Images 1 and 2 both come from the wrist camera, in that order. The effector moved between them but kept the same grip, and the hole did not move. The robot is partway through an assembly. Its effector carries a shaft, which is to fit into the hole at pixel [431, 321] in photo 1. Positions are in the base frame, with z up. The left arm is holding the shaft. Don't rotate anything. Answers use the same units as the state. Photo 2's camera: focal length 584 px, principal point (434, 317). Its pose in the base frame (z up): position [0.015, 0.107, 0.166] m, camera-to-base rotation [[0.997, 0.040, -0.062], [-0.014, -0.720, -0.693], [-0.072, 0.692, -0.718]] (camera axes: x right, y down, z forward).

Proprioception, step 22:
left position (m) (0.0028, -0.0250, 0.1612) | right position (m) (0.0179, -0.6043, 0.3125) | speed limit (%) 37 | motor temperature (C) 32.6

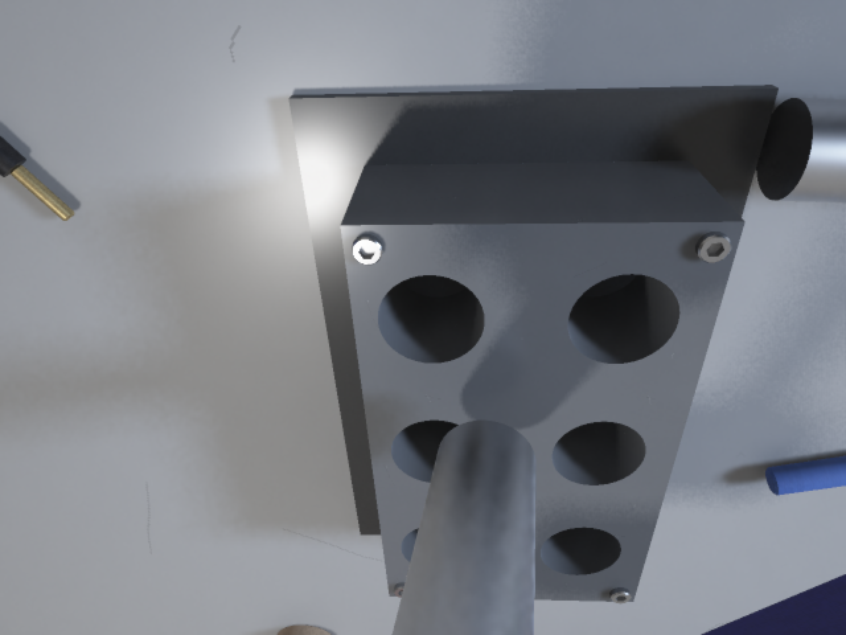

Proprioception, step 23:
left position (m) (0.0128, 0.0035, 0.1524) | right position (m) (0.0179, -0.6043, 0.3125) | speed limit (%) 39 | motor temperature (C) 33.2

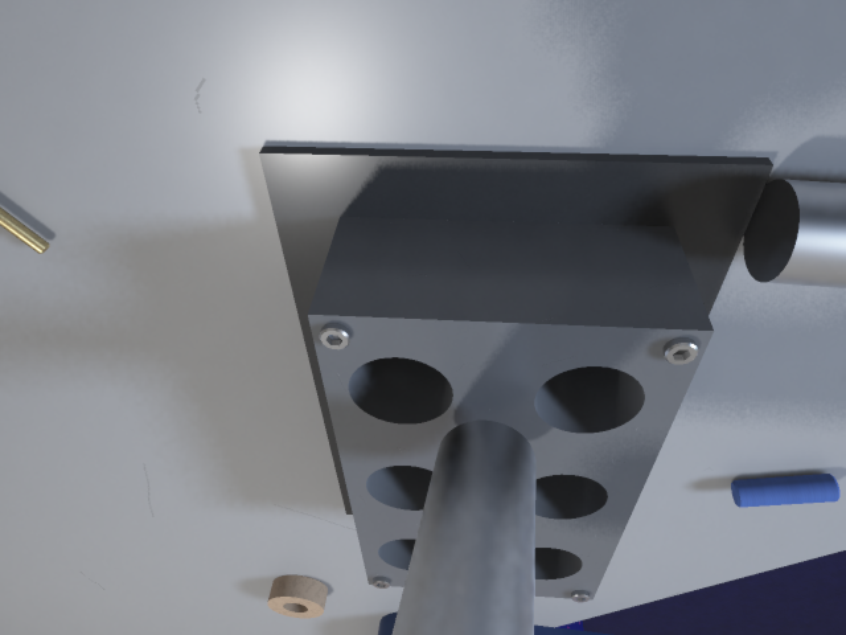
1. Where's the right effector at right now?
(0.0179, -0.6043, 0.3125)
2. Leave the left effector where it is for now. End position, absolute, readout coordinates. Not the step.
(0.0128, 0.0035, 0.1524)
